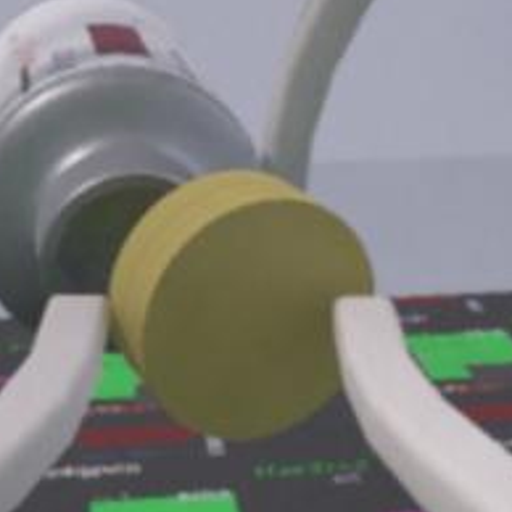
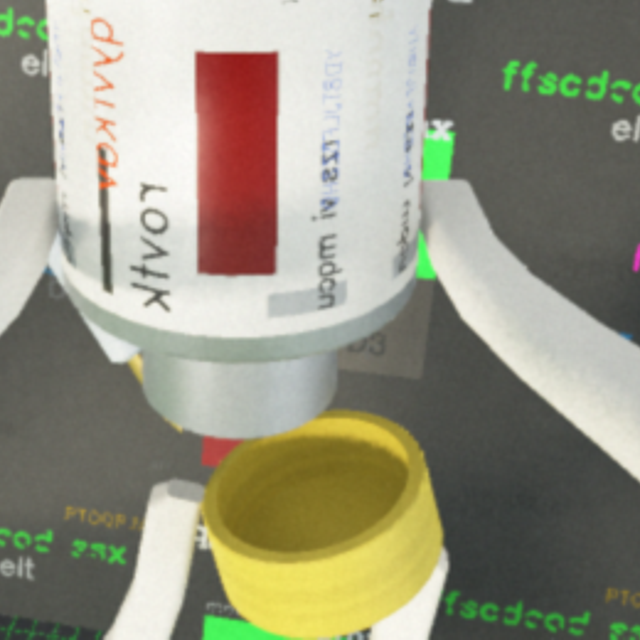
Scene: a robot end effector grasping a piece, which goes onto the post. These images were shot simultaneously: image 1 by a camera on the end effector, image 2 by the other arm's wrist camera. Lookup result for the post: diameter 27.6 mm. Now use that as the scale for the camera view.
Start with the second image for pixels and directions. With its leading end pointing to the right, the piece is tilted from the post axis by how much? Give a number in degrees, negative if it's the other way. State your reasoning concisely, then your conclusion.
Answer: Leading end at [311, 480]
10 mm back along its center line: [327, 536]
If it were straight, that would be at [310, 537]
The difference has a component of 16.9 px to the right
At about 6.82 px/mm, that's 16.9 / 6.82 = 2.5 mm
Its rear end leans asin(2.5 / 10) = 14° that way, so its leading end points to the left
So: -14

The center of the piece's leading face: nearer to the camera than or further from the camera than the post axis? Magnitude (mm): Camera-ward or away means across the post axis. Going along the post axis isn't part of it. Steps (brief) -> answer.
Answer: The second image: leading end at [311, 480], post at [239, 381]
The first image: leading end at [223, 286], post at [133, 260]
Let g be the gap along the axis, d the offset away from the second image's camera, and s the offset to the right in the second image
s ≈ 10.5 mm
In the second image it looks 13.7 mm out along the axis: 0.83 g - 0.55 d + 0.02 s = 13.7
In the first image it looks 6.8 mm out along the axis: 0.38 g + 0.88 d + 0.28 s = 6.8
Solving: g = 14.9 mm, d = -2.0 mm
So: 2.0 mm nearer

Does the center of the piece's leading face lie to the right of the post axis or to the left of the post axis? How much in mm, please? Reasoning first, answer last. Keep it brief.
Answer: Leading end at [311, 480], post at [239, 381]
Gap along the axis ≈ 14.8 mm
Pushed straight on, it lands at [313, 391]
Its miss has a component of 74.1 px to the right
Scale that way ≈ 7.07 px/mm
Offset = 74.1 / 7.07 = 10.5 mm
So: 10.5 mm right
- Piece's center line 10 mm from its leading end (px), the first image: [255, 315]
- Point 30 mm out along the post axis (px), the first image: [159, 350]
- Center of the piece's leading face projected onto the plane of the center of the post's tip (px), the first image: [205, 247]

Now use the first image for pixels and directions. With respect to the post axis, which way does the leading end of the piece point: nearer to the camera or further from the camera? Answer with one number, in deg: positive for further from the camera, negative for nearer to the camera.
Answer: -5

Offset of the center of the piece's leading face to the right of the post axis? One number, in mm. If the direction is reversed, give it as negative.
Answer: +10.5
